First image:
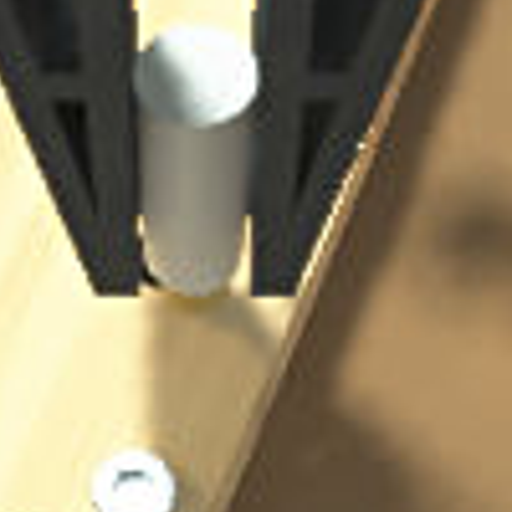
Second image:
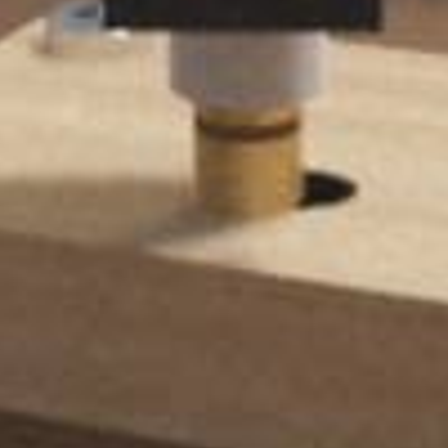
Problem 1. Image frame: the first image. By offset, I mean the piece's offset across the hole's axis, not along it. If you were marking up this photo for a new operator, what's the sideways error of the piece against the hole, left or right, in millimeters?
Right, 2 mm
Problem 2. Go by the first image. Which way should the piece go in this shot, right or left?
It should go left.
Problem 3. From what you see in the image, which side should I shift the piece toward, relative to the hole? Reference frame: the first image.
The left
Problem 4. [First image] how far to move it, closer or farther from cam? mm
farther, 2 mm
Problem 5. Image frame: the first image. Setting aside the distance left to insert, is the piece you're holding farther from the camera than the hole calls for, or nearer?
Nearer
